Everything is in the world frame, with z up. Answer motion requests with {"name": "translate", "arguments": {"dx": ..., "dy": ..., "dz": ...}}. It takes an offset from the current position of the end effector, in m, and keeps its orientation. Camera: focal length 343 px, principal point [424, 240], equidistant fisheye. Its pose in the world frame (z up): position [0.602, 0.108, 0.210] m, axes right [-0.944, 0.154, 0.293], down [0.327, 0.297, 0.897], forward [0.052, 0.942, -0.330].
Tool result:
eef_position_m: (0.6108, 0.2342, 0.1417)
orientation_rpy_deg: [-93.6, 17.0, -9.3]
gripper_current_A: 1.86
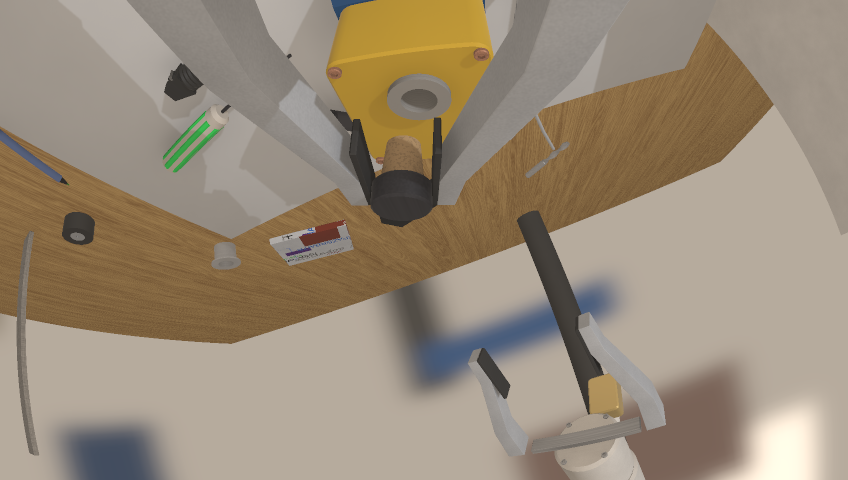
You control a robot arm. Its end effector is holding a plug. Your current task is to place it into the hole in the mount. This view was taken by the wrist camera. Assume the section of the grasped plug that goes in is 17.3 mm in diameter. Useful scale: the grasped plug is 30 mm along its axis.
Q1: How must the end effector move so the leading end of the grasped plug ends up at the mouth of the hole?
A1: {"name": "translate", "arguments": {"dx": -0.0137, "dy": 0.0035, "dz": -0.0244}}
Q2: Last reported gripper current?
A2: 1.86 A
